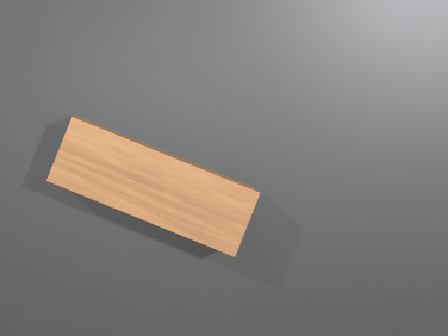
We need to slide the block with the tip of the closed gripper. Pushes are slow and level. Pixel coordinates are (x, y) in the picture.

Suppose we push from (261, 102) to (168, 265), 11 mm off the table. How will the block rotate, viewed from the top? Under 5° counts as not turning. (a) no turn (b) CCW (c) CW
c
